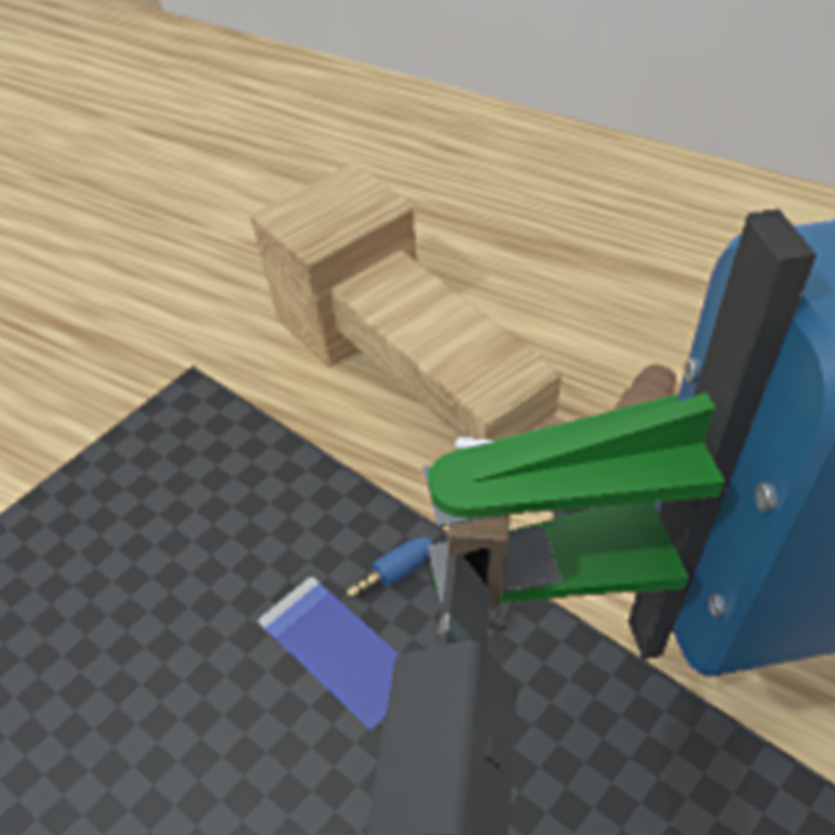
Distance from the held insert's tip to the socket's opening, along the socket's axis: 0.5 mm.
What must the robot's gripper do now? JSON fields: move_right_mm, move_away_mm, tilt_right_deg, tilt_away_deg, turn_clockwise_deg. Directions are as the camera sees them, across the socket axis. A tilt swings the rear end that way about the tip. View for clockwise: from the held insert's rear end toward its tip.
{"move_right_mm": 1.3, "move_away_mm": 1.2, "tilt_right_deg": 2, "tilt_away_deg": -1, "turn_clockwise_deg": 31}

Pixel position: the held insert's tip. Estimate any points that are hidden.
(468, 573)

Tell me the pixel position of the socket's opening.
(474, 575)

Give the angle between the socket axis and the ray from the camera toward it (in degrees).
52

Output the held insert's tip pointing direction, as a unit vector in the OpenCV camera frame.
[0.11, -0.83, 0.55]

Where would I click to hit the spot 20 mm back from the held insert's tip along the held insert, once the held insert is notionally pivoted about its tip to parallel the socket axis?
(462, 660)

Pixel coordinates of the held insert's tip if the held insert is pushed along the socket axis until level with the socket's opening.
(468, 571)
